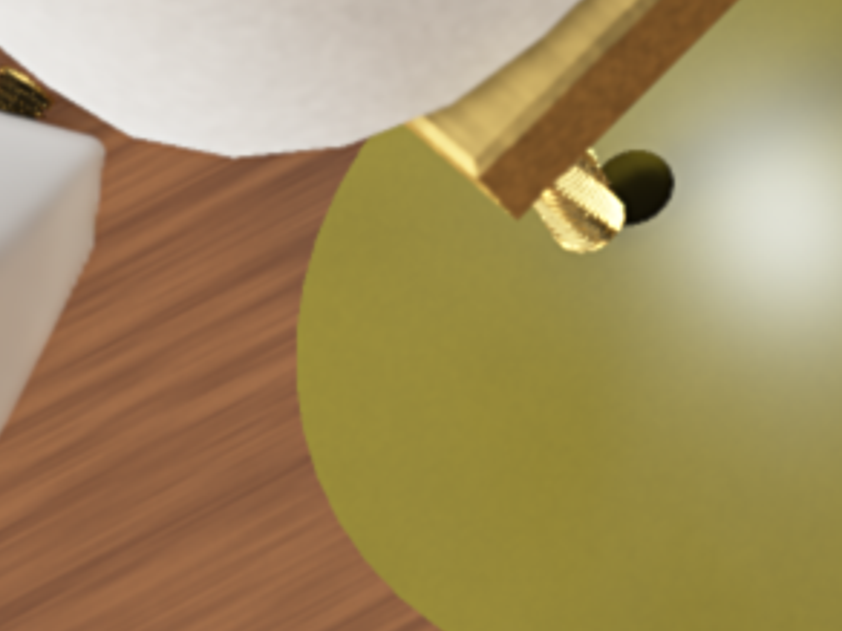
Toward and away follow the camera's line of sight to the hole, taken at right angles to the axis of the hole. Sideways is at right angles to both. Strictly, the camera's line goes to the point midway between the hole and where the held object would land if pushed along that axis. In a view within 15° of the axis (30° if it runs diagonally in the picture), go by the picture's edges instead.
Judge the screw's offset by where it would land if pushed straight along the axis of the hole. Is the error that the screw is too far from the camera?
No

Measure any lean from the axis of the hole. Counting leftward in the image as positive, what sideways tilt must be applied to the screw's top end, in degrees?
3°

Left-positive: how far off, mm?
4.5 mm

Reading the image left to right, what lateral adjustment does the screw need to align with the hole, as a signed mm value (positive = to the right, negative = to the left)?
+4.5 mm
